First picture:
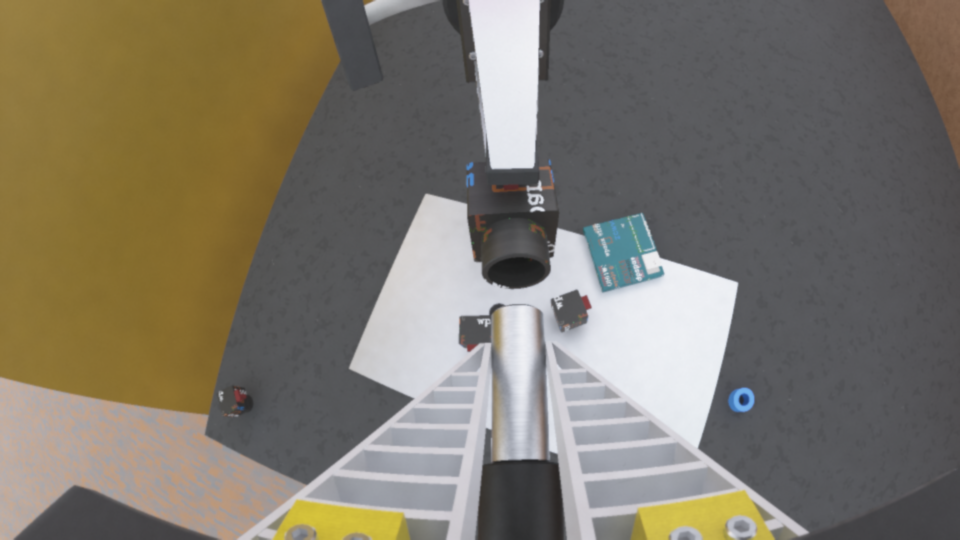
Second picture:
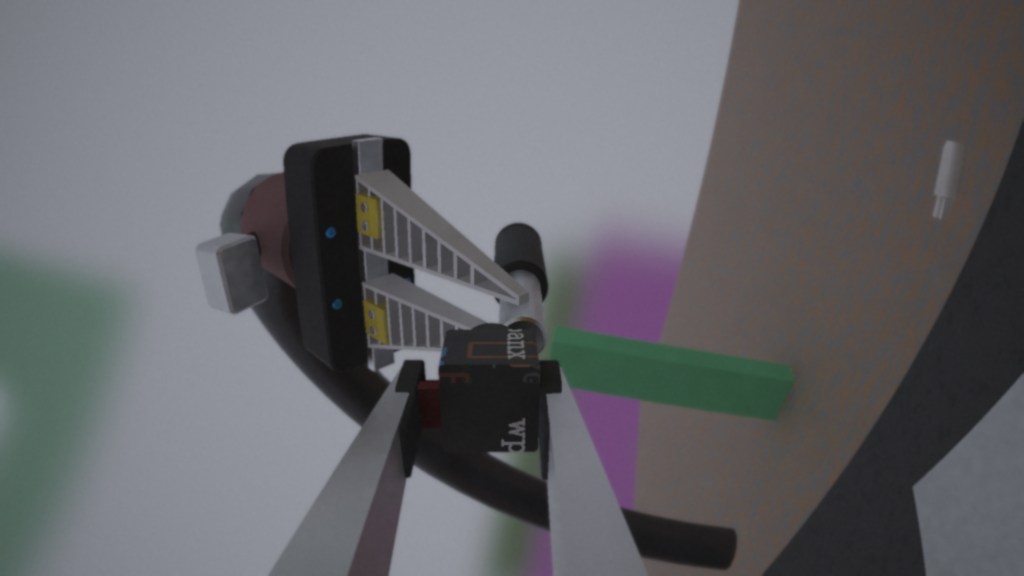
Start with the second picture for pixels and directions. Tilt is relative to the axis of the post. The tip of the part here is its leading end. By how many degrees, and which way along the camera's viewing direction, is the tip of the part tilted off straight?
2.2° away from the camera
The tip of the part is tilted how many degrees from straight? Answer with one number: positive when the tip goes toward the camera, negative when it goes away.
-2.2°
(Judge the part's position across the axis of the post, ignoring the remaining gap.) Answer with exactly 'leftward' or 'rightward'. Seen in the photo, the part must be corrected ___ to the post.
rightward
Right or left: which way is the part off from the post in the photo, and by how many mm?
Left, 9.8 mm
